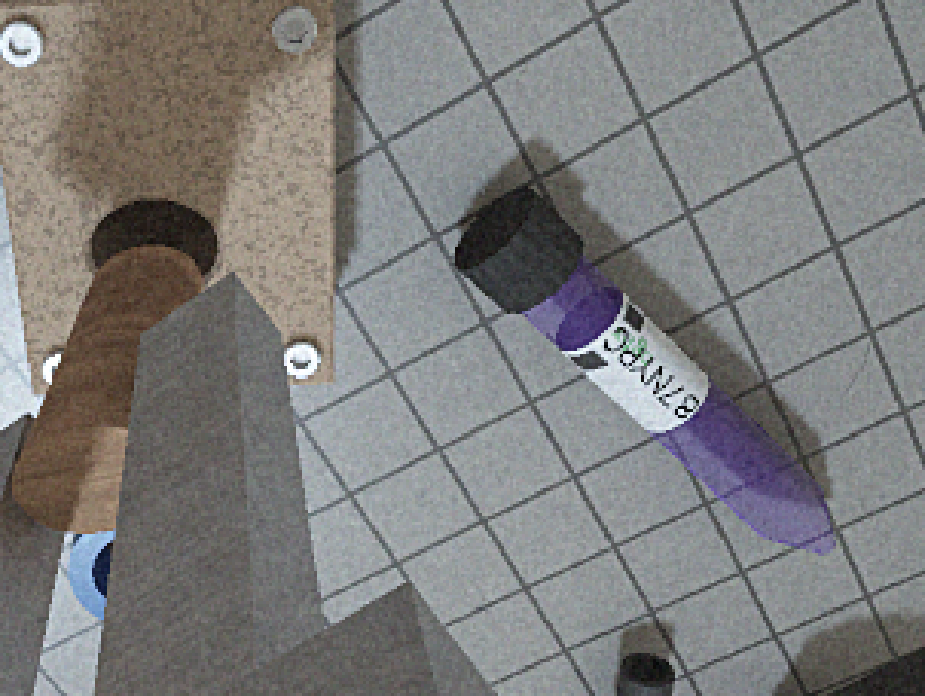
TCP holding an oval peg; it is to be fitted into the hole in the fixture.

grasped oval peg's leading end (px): [146, 287]
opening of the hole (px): [153, 249]
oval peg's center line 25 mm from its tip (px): [127, 354]
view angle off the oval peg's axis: 21 degrees
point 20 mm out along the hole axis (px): [146, 302]
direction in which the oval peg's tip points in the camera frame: [0.05, -0.43, 0.90]
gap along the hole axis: 5.6 mm
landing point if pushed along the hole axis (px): [148, 273]
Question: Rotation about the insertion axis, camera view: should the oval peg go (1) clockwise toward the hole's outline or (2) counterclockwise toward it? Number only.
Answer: 1
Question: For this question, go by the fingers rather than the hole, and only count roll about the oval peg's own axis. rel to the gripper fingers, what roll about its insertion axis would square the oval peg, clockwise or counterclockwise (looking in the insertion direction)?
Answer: counterclockwise
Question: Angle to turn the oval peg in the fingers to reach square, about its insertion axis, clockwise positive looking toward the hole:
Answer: -21°
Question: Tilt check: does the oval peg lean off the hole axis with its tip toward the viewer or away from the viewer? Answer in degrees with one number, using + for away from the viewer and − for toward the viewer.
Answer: 2
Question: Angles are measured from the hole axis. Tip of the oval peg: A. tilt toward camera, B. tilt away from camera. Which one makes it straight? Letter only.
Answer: A
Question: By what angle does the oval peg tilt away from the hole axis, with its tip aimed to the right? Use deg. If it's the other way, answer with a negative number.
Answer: 3
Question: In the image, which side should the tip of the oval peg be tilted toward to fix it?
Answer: Left
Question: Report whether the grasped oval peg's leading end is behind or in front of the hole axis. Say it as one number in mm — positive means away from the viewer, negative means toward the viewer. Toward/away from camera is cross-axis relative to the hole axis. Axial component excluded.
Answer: 3.9
